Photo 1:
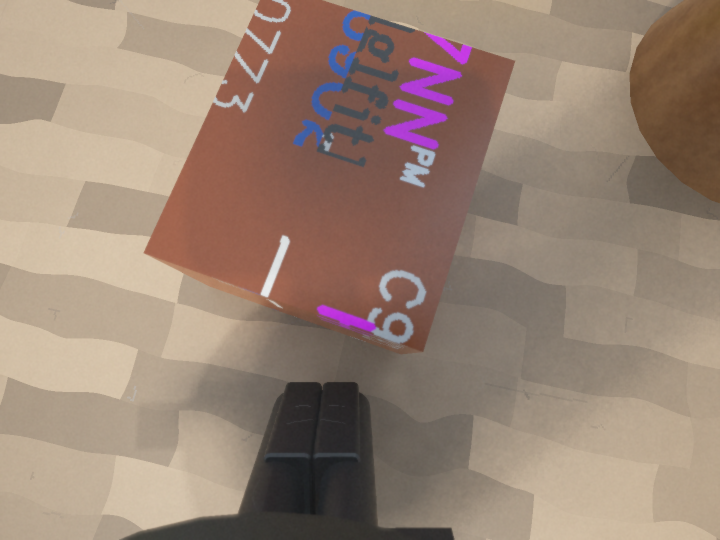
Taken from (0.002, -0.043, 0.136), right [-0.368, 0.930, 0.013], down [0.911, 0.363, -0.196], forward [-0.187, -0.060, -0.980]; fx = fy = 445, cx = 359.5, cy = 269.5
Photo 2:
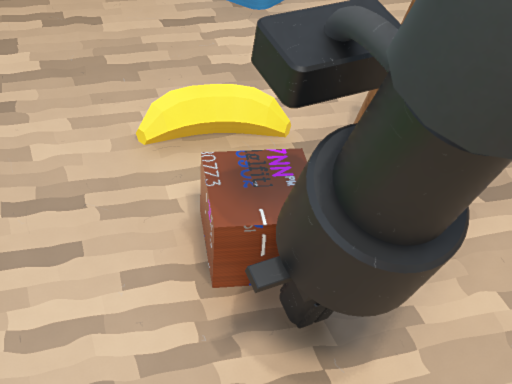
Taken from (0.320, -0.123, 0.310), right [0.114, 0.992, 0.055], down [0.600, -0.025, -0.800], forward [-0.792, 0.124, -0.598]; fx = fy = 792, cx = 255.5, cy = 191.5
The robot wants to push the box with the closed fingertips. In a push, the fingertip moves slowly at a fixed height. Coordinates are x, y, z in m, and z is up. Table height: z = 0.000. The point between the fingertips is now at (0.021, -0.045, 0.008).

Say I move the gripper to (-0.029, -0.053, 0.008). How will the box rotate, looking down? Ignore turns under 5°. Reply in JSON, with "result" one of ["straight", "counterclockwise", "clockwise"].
{"result": "counterclockwise"}

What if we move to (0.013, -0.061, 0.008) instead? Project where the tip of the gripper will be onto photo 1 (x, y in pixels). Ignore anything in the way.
(282, 371)
